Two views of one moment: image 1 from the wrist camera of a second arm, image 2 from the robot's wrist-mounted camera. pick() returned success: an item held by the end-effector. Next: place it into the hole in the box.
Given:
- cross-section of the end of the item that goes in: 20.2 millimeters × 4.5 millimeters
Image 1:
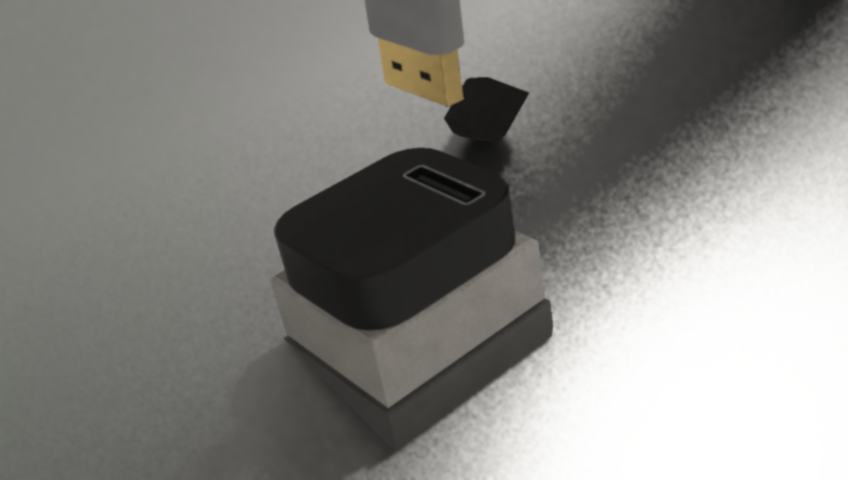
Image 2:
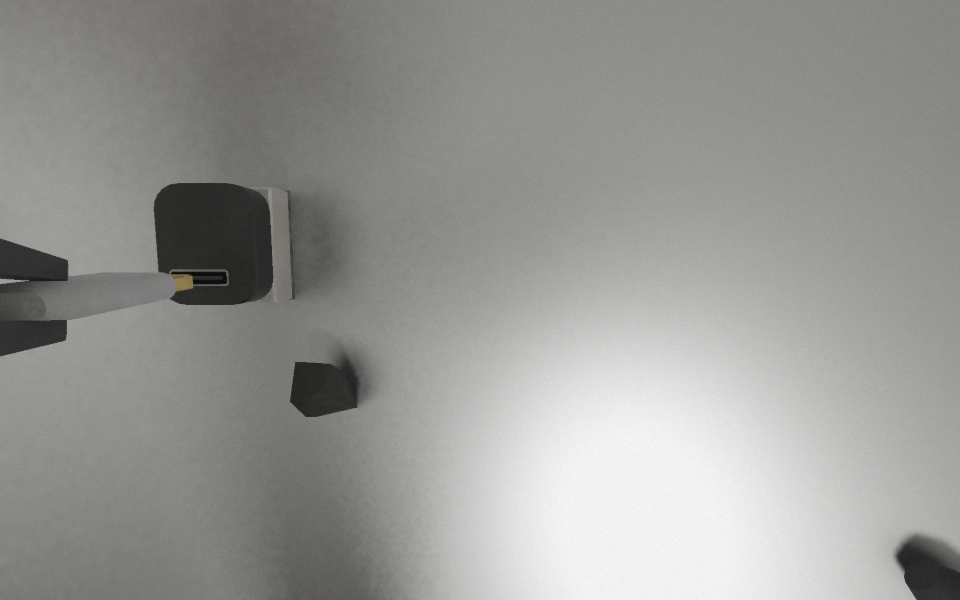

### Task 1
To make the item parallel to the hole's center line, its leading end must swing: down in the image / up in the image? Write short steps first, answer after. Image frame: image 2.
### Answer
Leading end at (162, 281)
30 mm back along its center line: (82, 294)
If it were straight, that would be at (82, 289)
The difference has a component of 5.2 px down in the image
At about 3.9 px/mm, that's 5.2 / 3.9 = 1.3 mm
Its back end leans asin(1.3 / 30) = 2° that way, so its leading end points up in the image
=> down
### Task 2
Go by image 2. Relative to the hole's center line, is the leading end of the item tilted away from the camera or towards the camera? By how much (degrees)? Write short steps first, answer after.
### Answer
Leading end at (162, 281)
30 mm back along its center line: (82, 294)
If it were straight, that would be at (82, 289)
The difference has a component of 1.4 px away from the camera
At about 3.85 px/mm, that's 1.4 / 3.85 = 0.4 mm
Its back end leans asin(0.4 / 30) = 1° that way, so its leading end points towards the camera
=> towards, 1°
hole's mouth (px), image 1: (443, 184)
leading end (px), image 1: (423, 91)
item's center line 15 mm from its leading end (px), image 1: (413, 20)
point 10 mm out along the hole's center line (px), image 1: (435, 143)
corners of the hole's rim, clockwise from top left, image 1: (404, 175), (420, 166), (483, 193), (466, 203)
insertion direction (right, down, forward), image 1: [0.16, 0.82, 0.54]
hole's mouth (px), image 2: (199, 277)
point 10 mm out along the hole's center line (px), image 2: (181, 279)
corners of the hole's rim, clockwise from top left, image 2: (170, 271), (226, 271), (227, 284), (171, 284)
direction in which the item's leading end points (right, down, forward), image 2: [0.00, -0.15, 0.99]
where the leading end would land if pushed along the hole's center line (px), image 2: (201, 277)
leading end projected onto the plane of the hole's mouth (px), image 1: (439, 182)
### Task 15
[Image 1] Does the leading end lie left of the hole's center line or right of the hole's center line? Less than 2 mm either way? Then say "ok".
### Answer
ok
